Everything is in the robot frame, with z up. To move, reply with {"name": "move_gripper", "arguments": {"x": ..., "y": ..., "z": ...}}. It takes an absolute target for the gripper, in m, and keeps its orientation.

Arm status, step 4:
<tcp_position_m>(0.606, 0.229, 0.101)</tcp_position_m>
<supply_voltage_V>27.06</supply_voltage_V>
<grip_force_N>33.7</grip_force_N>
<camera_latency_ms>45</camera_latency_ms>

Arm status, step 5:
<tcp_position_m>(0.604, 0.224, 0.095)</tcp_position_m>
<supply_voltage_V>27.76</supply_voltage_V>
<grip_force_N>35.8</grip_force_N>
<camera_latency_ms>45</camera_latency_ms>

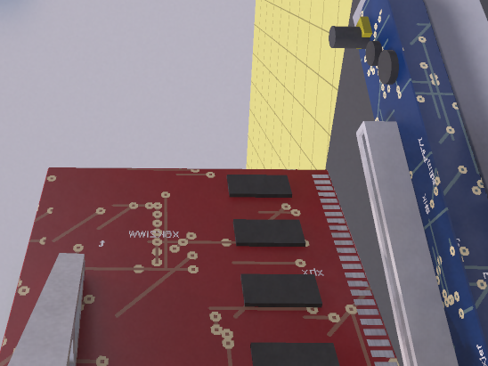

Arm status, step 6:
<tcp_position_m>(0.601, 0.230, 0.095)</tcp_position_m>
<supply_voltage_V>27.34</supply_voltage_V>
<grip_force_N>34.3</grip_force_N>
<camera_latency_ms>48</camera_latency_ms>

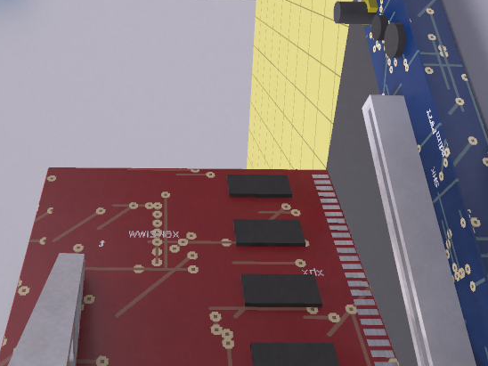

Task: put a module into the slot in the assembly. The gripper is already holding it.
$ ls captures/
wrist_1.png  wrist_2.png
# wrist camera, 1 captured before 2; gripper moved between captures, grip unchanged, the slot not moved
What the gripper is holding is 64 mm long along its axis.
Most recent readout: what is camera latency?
48 ms
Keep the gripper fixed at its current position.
{"name": "move_gripper", "arguments": {"x": 0.601, "y": 0.230, "z": 0.095}}
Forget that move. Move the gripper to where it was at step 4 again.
{"name": "move_gripper", "arguments": {"x": 0.606, "y": 0.229, "z": 0.101}}
